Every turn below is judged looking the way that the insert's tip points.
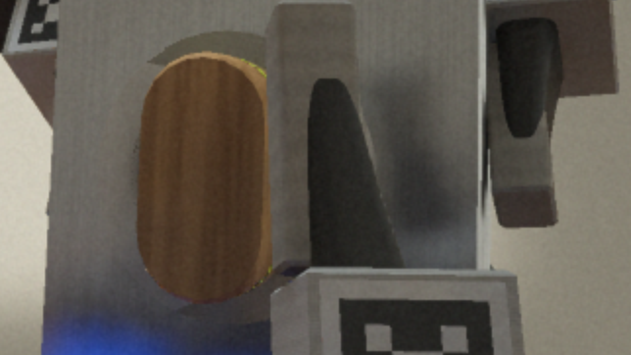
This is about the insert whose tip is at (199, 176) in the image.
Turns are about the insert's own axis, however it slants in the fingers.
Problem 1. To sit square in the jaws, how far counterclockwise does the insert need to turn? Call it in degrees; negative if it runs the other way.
-6
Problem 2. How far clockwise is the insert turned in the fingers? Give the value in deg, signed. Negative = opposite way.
-6
